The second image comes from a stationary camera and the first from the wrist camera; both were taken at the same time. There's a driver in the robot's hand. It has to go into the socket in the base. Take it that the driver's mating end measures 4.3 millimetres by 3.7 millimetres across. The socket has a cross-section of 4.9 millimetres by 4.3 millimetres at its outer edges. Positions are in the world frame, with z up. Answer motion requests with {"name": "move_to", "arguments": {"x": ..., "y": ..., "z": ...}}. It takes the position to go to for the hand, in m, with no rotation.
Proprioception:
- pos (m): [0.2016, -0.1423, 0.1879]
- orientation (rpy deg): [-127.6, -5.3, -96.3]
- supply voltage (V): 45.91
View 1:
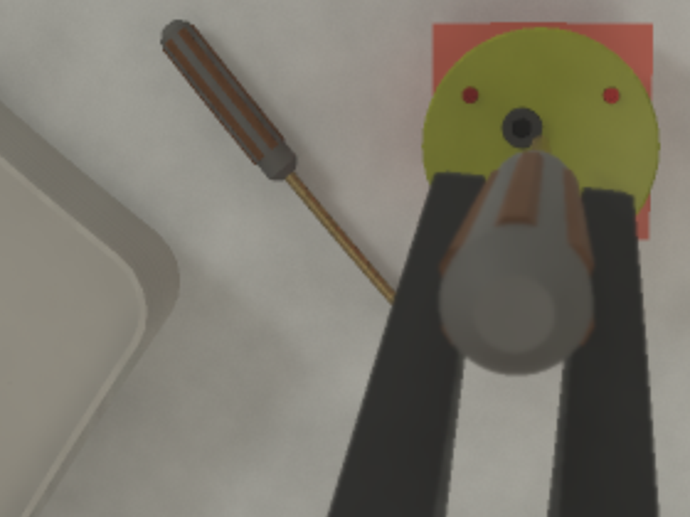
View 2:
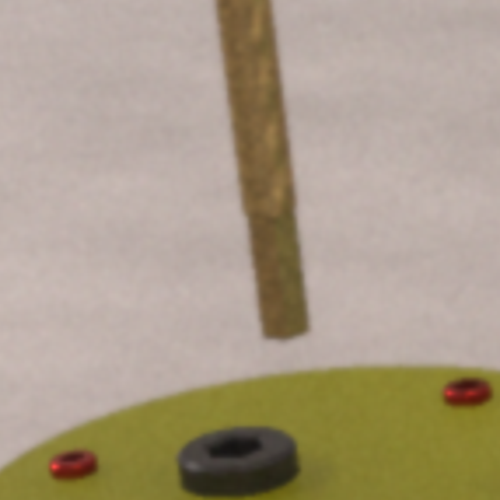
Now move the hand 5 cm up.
{"name": "move_to", "arguments": {"x": 0.2016, "y": -0.1423, "z": 0.2379}}
